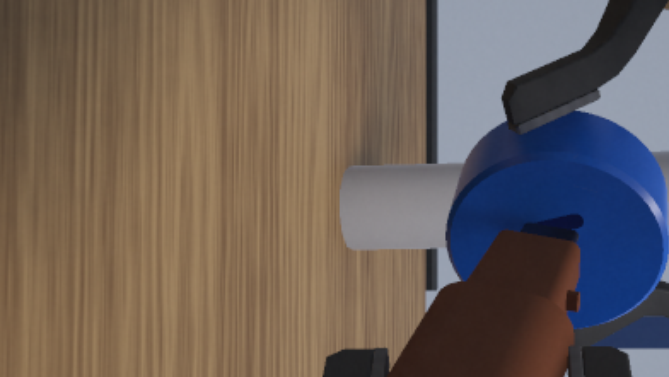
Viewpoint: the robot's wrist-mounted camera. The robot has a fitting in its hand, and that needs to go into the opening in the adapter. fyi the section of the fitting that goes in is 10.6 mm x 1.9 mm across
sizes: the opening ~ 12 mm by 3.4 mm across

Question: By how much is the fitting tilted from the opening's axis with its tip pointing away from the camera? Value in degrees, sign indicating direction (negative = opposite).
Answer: 1
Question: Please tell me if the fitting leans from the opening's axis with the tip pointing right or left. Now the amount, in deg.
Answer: Right, 11°
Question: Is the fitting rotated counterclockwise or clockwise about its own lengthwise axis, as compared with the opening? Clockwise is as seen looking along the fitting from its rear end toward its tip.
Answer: Clockwise
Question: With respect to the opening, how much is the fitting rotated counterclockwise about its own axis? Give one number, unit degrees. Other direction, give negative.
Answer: -20
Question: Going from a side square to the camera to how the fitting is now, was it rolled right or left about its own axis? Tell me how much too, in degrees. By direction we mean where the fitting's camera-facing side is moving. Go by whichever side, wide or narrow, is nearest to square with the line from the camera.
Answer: Left, 20°
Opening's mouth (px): x=552, y=226
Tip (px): x=551, y=230
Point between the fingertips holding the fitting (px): x=478, y=354
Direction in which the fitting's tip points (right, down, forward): [0.30, -0.57, 0.76]
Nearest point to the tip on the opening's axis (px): x=551, y=230
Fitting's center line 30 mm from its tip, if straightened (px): x=536, y=345
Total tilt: 11°
